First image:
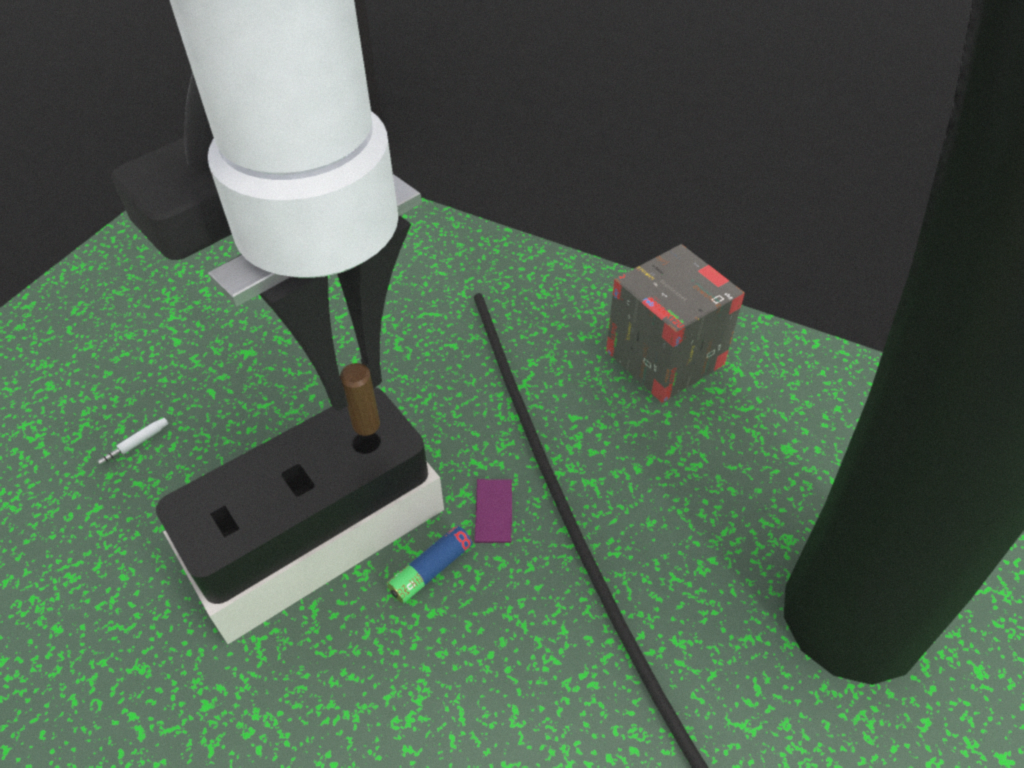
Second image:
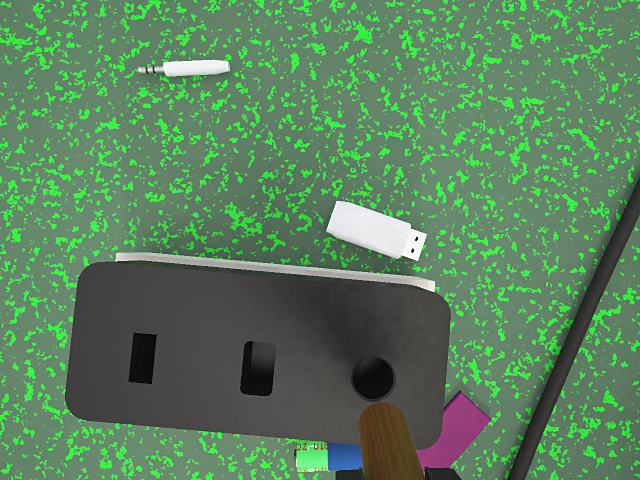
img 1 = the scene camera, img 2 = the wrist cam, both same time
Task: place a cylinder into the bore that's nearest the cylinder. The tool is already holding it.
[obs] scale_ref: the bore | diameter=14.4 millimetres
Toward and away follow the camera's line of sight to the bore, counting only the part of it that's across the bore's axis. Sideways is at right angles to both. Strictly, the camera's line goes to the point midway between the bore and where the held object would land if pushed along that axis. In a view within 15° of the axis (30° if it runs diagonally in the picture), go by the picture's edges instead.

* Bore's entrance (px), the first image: (366, 441)
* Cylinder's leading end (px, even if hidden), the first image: (366, 425)
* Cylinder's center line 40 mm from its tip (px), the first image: (356, 380)
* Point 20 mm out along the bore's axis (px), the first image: (360, 418)
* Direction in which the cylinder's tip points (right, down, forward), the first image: [-0.02, 0.55, 0.83]
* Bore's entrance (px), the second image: (373, 378)
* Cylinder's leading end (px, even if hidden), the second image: (381, 422)
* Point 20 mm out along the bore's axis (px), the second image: (382, 400)
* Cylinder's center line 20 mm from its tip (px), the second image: (391, 466)
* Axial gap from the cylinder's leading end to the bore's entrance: 20.4 mm
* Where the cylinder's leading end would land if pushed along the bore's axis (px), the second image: (372, 396)
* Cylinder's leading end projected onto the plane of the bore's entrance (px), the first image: (372, 449)
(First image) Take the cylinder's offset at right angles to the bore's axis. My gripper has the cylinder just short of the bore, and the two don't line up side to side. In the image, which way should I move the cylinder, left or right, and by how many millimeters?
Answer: Left, 2.1 mm
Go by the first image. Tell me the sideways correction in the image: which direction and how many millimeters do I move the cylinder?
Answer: Left, 2.1 mm
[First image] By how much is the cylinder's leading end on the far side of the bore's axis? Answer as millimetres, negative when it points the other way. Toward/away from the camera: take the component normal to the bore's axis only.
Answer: -5.7
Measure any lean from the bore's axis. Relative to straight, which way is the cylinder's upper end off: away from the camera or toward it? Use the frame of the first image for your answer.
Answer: Its upper end is off toward the camera.
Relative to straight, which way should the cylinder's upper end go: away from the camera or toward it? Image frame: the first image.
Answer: Its upper end should go away from the camera.
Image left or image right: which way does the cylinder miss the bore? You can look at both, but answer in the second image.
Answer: Image left
